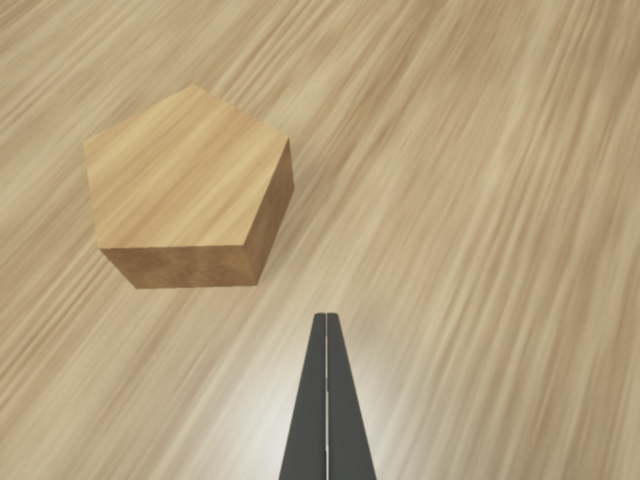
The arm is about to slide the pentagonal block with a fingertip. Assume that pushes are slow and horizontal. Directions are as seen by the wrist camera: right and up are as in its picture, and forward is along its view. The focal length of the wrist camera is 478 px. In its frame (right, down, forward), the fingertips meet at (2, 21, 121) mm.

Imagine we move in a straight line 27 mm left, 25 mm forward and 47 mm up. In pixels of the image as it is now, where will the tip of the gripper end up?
(236, 157)

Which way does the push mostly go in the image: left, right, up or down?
up

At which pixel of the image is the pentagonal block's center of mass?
(194, 193)

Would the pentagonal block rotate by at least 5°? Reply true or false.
true

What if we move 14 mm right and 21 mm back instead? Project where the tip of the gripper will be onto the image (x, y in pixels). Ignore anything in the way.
(393, 341)

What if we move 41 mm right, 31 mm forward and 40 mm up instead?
(454, 180)
